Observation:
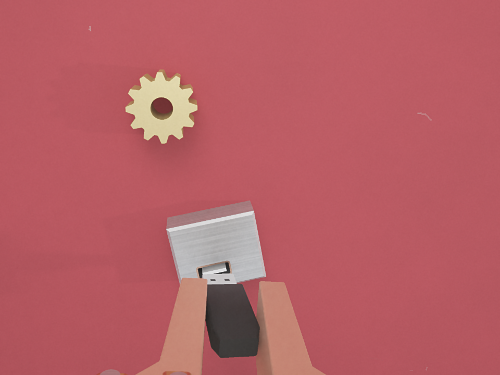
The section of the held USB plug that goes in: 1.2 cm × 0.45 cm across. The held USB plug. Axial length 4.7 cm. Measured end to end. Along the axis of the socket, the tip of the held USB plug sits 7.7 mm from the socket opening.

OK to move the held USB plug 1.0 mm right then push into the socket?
Not yet. That move goes the wrong way. Swing the held USB plug's rear end 5° left, pivoting on its tip. Twist it 15° counterclockwise, as seen from its rear end. Shift the held USB plug 1.0 mm left. Then slide it straight in.
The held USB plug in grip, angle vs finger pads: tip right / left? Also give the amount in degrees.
Left, 8°
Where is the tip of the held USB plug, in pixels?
[217, 278]
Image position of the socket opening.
[214, 270]
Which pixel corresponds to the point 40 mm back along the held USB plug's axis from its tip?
[234, 335]
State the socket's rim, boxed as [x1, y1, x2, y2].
[197, 261, 230, 279]
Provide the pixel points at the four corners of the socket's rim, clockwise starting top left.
[197, 268], [228, 261], [230, 273], [199, 279]
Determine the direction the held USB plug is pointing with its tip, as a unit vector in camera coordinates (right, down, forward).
[-0.19, -0.27, 0.94]
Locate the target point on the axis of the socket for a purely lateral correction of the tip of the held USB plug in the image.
[215, 279]
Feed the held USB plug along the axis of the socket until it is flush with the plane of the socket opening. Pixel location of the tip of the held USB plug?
[216, 270]
